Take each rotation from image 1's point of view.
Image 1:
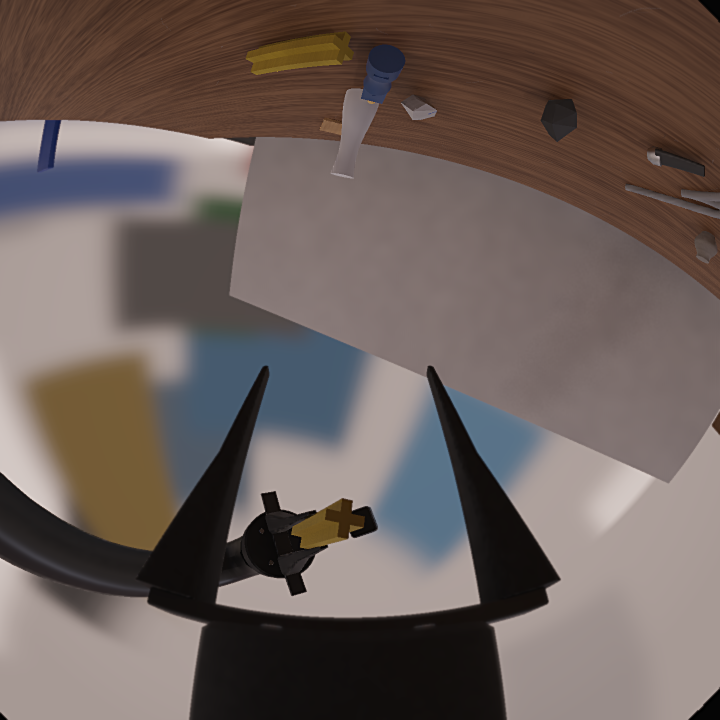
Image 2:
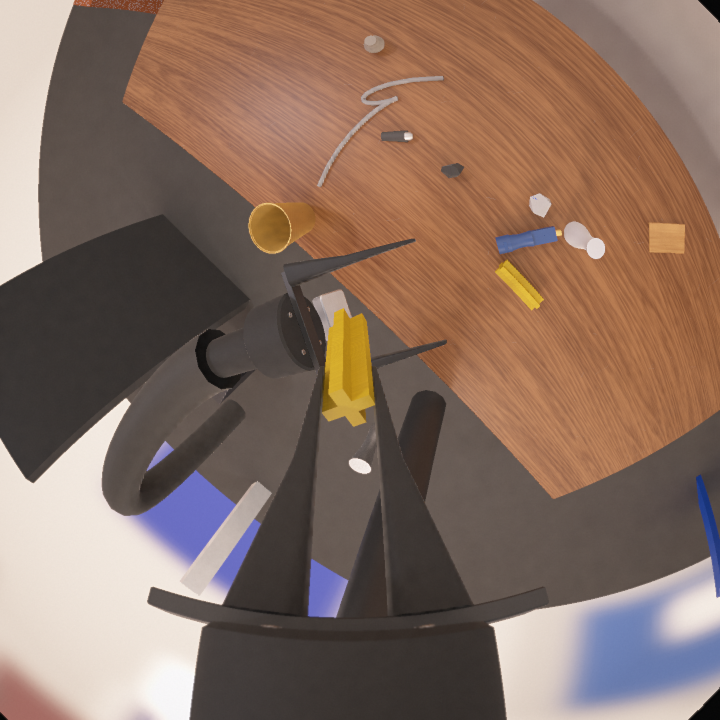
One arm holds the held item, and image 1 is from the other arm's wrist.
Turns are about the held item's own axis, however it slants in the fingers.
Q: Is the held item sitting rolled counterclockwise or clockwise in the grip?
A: clockwise
